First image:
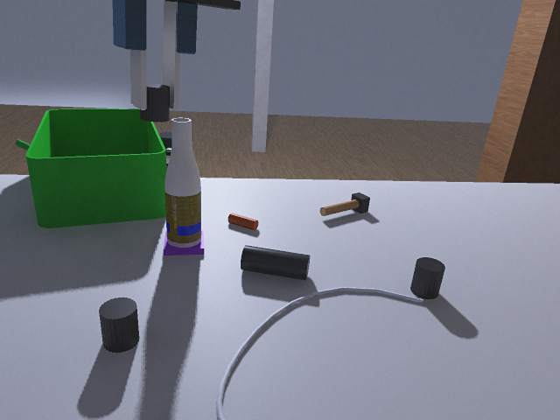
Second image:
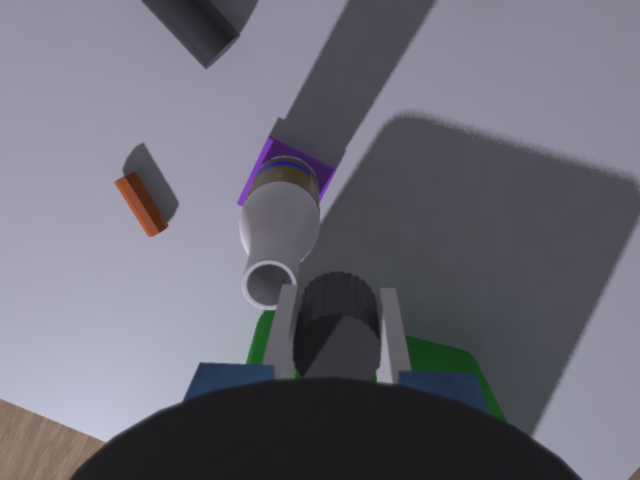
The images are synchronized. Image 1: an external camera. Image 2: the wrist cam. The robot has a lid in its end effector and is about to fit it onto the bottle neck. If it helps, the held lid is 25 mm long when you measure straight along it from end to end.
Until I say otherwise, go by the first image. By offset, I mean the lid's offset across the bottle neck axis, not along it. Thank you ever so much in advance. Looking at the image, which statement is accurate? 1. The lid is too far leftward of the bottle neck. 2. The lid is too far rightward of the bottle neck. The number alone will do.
1
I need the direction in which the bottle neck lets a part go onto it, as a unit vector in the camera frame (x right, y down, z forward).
[-0.07, 0.91, 0.41]
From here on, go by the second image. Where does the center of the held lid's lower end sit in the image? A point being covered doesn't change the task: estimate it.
x=338, y=306
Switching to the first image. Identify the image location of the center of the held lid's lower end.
x=154, y=119
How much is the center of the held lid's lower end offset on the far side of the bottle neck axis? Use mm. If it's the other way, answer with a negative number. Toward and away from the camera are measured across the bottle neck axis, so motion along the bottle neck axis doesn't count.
-1.7
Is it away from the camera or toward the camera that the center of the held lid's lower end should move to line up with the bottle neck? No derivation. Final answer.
Away
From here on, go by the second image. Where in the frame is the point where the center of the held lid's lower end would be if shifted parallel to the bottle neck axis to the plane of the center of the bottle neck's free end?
x=338, y=305
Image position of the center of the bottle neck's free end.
x=269, y=285
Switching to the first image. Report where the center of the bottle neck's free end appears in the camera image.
x=181, y=119
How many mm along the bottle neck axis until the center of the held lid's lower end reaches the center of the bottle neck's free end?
0.8 mm
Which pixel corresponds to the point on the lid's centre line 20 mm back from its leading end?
x=155, y=92
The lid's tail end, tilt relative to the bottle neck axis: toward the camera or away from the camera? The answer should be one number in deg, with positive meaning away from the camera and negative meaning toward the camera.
1
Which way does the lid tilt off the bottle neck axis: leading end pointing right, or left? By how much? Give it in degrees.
Left, 3°
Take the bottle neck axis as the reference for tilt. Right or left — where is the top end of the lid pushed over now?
It is pushed over to the right.
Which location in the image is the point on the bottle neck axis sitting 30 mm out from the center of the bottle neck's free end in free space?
x=180, y=80
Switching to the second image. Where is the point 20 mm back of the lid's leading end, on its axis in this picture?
x=337, y=343
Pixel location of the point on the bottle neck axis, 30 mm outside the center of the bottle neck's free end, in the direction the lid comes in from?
x=260, y=341
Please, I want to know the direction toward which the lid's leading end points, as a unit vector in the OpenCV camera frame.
[0.04, -0.33, 0.94]
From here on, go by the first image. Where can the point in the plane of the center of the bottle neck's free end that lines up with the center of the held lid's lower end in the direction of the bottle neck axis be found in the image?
x=154, y=120
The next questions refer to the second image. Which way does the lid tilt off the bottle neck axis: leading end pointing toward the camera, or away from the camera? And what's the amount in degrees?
0°
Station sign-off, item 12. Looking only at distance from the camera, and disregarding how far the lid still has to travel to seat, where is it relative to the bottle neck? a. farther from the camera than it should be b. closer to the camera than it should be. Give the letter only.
a
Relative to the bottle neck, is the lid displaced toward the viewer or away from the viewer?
Away from the viewer
